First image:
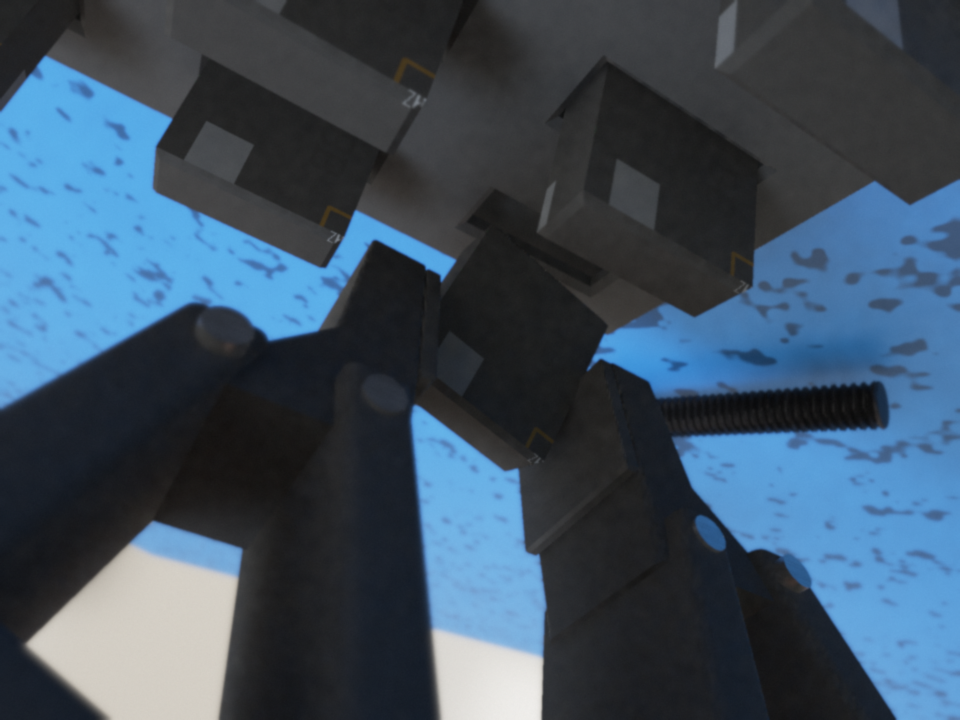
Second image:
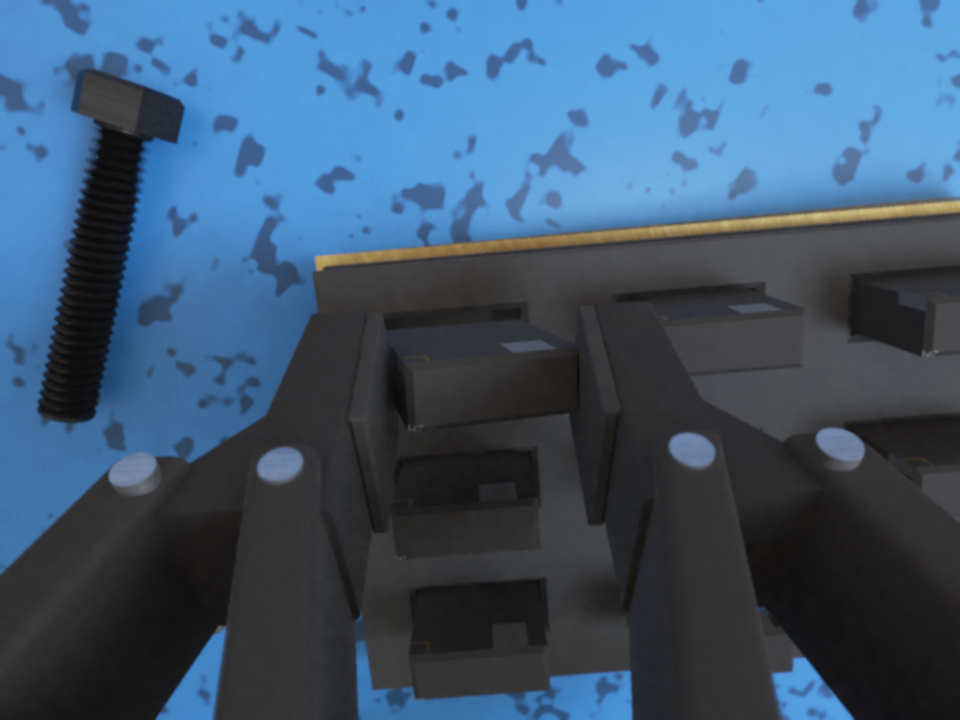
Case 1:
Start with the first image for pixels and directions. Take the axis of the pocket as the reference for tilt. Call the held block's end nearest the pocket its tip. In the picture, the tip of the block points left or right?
right
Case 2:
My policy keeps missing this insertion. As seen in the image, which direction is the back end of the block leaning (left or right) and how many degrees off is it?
Left, 14 degrees
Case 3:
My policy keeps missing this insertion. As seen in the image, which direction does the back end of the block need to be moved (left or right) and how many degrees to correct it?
Right, 14 degrees
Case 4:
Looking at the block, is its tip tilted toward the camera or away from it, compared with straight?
away
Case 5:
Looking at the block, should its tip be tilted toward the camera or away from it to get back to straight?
toward
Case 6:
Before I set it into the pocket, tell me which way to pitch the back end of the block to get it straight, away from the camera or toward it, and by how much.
Away from the camera by 6°
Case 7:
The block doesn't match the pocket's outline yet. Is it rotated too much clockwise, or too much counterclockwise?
It's rotated too much clockwise.
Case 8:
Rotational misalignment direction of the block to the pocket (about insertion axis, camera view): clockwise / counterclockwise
clockwise
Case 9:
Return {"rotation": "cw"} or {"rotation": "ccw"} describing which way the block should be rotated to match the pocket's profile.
{"rotation": "ccw"}
